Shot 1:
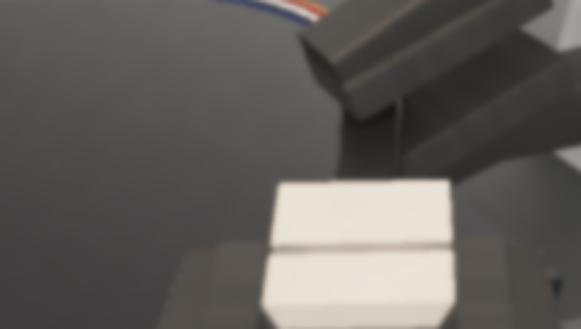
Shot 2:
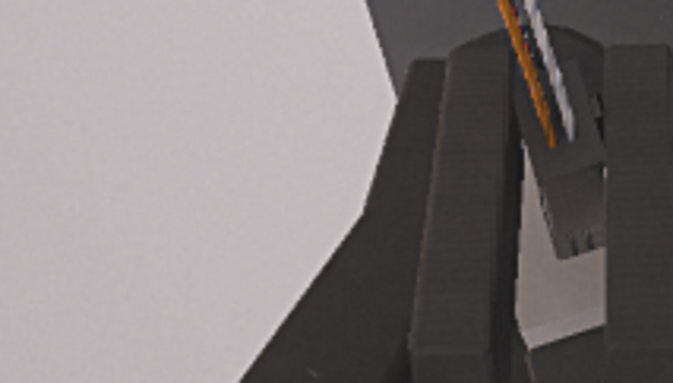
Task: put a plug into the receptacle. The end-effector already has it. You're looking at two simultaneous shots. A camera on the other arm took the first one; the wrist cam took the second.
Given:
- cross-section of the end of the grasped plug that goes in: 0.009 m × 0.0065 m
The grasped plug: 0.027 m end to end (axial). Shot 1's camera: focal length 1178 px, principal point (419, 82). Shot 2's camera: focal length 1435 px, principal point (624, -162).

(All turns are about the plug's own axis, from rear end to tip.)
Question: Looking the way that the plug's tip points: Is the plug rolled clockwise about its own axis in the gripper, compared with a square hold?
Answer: no
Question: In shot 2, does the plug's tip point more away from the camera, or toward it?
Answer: away
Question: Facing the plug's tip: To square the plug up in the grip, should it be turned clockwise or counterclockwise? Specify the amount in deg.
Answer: counterclockwise, 16°
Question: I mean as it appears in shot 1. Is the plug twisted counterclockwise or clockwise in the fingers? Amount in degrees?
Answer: clockwise, 16°
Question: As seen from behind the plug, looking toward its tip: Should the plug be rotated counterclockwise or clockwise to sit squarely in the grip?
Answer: clockwise
